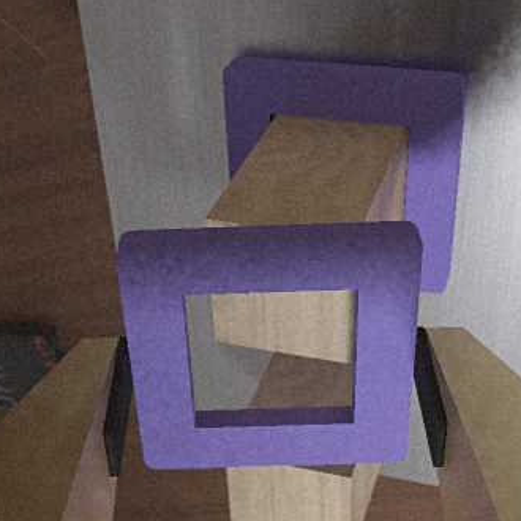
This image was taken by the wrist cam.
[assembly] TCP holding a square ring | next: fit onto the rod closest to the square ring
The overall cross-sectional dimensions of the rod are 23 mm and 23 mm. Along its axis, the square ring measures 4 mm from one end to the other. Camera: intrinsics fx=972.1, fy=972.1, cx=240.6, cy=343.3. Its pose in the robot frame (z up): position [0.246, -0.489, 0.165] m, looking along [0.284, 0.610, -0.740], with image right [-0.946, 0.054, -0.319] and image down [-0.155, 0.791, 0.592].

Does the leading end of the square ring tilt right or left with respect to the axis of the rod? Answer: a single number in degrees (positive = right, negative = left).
-16

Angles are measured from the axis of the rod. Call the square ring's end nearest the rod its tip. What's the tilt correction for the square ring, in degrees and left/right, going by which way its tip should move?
16° right

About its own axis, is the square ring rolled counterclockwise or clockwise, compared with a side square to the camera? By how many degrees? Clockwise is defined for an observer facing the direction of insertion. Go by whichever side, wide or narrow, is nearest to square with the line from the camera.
0°

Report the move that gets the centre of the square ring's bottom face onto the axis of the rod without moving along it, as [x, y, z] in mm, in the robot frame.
[0.5, -4.7, 0.0]

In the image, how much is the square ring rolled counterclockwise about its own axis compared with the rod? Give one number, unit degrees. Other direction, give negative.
0

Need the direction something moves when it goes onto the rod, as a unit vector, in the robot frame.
[0.00, 0.00, -1.00]

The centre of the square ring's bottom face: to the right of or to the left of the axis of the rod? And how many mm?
2.3 mm right

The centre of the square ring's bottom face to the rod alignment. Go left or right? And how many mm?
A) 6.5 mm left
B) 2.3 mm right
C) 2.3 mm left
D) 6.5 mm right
C

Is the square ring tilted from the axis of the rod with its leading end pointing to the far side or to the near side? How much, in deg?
9° to the far side

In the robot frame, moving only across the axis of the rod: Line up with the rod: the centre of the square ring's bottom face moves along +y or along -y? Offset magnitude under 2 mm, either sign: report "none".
-y

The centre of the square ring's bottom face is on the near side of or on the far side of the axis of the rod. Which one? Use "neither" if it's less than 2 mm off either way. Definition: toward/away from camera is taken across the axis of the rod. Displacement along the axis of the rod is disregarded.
far side

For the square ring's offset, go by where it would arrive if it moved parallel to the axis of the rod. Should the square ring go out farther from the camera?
No

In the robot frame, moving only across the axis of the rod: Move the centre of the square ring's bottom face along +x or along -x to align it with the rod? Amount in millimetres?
0.5 mm +x

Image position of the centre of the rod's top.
(280,293)

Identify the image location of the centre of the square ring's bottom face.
(271,345)

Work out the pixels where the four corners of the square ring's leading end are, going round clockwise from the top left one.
(117,229), (419,218), (403,444), (147,451)

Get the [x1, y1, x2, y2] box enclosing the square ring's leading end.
[117, 218, 419, 451]

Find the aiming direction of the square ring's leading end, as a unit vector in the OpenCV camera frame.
[0.01, -0.59, 0.80]

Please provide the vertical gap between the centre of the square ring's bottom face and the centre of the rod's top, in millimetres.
7.0

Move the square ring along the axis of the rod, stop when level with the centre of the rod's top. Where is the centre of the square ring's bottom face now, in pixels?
(285,318)

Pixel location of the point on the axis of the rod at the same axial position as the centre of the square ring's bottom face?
(267,319)
